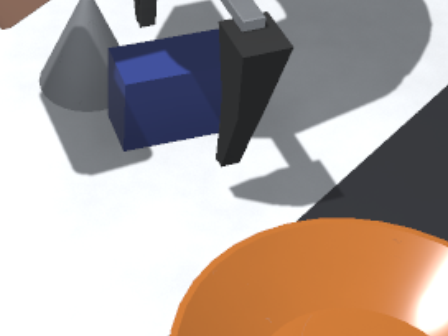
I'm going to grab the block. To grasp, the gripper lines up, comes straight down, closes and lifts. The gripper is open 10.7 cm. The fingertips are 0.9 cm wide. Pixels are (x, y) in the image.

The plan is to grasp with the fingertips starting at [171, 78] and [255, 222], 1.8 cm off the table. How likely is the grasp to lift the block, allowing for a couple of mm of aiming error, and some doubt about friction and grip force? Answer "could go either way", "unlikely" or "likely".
could go either way
